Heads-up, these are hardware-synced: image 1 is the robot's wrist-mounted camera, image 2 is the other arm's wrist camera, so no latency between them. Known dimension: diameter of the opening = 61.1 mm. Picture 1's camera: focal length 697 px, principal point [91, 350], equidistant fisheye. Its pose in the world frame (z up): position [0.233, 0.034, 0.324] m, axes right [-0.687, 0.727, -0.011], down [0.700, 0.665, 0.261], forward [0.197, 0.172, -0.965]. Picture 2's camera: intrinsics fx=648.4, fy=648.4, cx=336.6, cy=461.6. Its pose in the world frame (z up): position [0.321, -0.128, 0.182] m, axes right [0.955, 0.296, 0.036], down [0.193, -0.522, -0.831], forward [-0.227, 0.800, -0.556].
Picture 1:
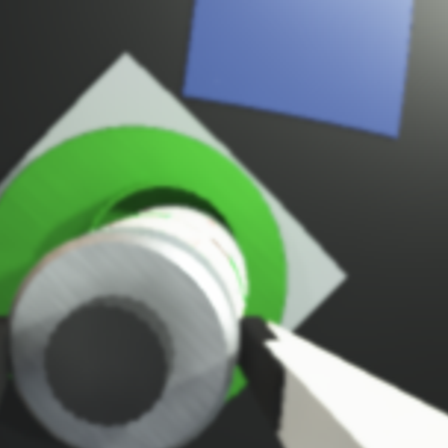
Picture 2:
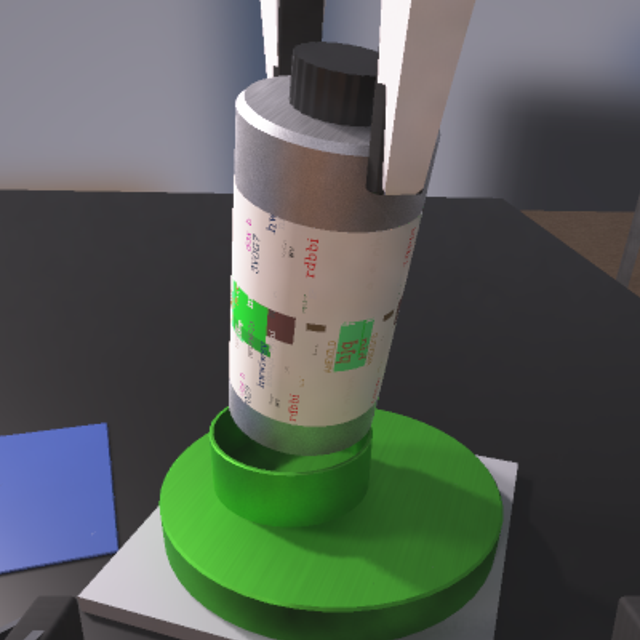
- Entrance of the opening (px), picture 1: [163, 262]
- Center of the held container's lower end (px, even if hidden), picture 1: [173, 279]
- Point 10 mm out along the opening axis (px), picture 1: [165, 266]
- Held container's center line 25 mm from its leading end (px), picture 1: [164, 290]
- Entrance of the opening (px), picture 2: [291, 428]
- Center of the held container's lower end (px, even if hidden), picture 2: [301, 407]
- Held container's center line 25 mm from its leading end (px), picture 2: [308, 356]
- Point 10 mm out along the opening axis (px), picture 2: [291, 406]
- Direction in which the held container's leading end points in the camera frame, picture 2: [-0.14, 0.69, 0.71]
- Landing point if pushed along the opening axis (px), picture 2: [301, 421]
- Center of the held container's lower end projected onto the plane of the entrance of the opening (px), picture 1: [171, 277]

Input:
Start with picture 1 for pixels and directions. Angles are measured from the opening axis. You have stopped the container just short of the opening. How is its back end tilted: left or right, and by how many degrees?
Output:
Left, 13°

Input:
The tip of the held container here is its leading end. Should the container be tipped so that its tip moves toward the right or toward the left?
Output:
Its tip should move toward the left.

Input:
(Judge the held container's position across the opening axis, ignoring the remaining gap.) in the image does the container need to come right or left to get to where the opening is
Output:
left

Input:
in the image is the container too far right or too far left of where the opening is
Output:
too far right

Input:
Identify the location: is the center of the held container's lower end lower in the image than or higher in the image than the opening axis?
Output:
Lower

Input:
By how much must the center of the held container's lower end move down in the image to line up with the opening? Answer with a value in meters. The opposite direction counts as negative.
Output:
-0.006

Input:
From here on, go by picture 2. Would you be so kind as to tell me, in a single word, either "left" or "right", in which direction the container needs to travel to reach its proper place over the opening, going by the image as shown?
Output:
left

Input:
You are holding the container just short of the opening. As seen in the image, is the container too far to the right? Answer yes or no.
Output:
Yes
